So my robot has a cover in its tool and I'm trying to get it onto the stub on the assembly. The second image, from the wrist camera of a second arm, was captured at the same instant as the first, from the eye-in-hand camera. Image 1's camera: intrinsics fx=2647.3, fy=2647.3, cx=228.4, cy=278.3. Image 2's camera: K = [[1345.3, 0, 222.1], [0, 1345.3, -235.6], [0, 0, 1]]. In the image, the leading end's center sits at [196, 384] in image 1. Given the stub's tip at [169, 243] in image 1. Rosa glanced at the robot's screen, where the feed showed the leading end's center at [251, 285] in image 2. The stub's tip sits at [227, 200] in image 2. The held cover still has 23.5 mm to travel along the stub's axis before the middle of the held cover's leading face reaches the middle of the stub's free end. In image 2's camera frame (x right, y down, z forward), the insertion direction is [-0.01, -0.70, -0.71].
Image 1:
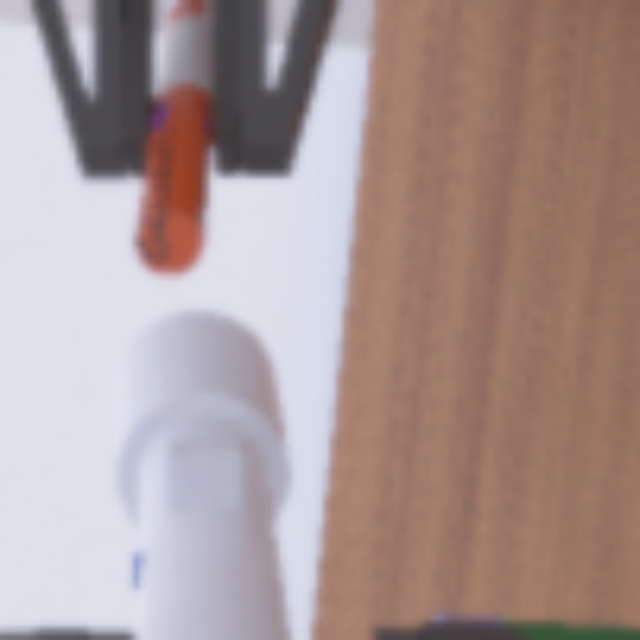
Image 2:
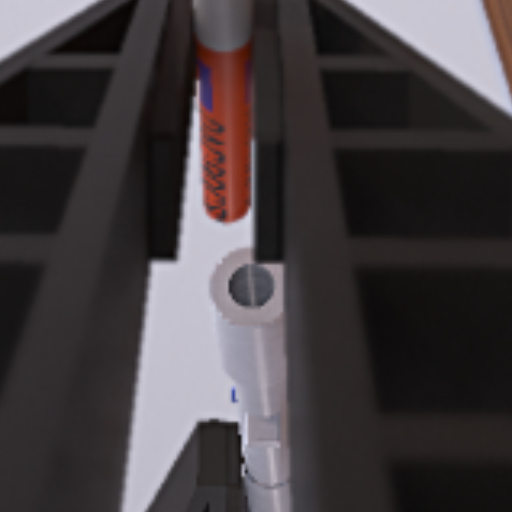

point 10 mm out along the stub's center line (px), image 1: [163, 293]
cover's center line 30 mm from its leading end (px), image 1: [210, 570]
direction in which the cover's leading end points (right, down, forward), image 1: [-0.04, -0.30, 0.95]
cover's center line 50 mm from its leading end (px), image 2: [270, 455]
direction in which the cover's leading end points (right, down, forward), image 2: [-0.07, -0.74, -0.66]
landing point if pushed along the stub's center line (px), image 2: [252, 190]
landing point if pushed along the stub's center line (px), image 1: [206, 258]
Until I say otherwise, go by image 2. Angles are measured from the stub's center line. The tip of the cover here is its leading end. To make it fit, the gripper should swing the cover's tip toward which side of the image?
Right
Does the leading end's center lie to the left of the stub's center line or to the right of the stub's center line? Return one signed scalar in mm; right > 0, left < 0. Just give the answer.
2.7
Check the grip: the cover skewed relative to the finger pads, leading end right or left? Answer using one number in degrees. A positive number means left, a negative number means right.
3
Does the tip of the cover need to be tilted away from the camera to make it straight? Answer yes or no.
no
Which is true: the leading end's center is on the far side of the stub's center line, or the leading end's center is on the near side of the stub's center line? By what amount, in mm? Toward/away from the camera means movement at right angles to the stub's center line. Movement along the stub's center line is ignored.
far side, 1.1 mm
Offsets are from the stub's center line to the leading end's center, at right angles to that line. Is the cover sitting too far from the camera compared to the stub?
Yes
